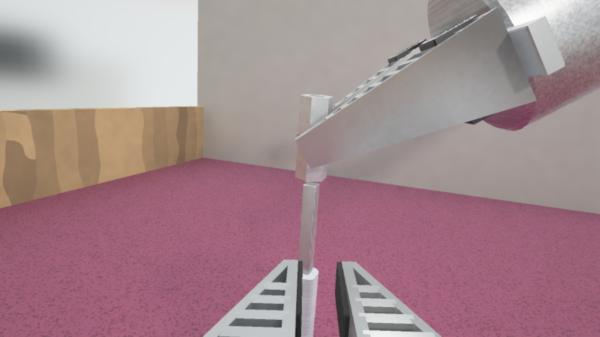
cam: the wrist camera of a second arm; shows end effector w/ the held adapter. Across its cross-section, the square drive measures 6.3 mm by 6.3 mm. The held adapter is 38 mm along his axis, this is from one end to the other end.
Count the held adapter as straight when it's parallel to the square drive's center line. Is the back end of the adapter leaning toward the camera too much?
Yes

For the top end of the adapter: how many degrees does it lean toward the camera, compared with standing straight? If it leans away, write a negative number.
+4.4°

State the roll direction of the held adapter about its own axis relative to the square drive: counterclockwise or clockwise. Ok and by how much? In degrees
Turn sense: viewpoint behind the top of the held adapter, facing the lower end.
Counterclockwise, 0.8 degrees

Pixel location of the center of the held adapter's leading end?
(310, 177)

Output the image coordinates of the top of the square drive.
(311, 183)

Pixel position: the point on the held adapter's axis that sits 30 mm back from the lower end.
(315, 113)

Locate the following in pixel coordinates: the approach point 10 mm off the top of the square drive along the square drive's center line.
(313, 162)

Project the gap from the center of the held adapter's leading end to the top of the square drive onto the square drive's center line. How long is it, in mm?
2.6 mm

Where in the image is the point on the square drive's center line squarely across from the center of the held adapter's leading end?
(311, 178)

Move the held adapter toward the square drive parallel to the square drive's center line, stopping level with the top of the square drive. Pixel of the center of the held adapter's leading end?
(310, 182)
